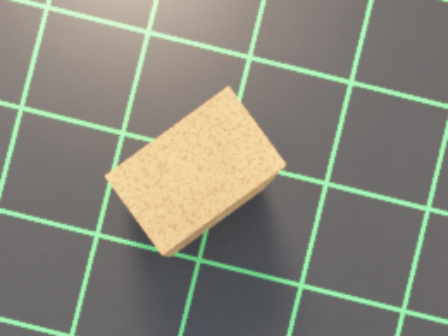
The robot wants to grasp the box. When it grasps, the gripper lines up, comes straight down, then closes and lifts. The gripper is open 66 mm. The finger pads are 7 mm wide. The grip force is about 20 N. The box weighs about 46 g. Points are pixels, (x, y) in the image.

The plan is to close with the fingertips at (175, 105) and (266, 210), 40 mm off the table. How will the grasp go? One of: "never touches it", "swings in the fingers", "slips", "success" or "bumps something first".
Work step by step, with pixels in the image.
Way in: clear.
The fingers overlap it by 29 mm from their tips.
Width at the pads: 40 mm
Once gripped, the pads press on it head-on.
Weight: about 46 g
Center of mass: (195, 182), 17 mm horizontally from the middle of where it's gripped
The pads can hold that.
Answer: success
